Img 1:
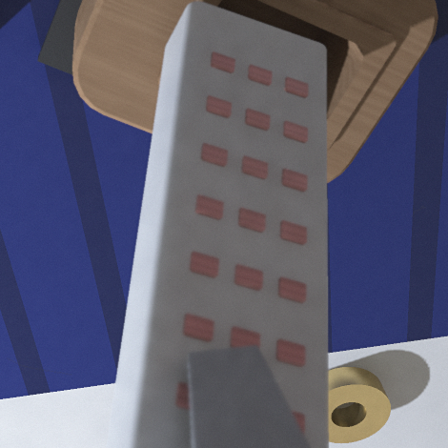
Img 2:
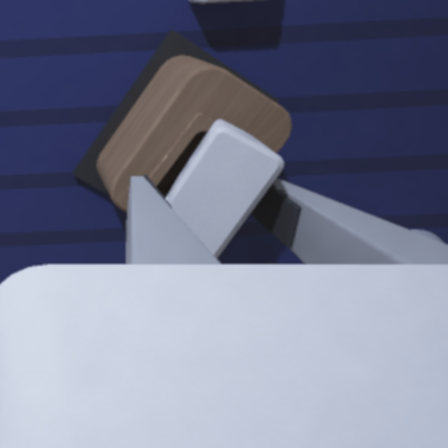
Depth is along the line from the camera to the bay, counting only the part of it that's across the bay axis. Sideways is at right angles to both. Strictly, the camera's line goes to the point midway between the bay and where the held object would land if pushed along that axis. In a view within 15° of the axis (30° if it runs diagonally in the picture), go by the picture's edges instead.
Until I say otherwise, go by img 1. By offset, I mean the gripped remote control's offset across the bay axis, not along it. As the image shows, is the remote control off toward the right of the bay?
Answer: No
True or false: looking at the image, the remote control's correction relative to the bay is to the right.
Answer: True
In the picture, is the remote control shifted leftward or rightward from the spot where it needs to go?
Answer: It's shifted leftward.
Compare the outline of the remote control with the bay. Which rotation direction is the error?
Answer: Counterclockwise
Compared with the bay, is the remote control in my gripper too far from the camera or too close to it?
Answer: It's too close to the camera.
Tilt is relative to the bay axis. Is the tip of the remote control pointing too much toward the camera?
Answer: Yes
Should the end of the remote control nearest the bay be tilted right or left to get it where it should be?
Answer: left
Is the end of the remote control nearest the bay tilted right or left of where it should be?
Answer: right
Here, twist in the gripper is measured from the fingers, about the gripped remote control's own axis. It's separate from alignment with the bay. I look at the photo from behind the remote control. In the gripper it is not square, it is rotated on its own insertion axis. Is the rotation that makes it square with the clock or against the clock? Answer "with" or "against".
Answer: against
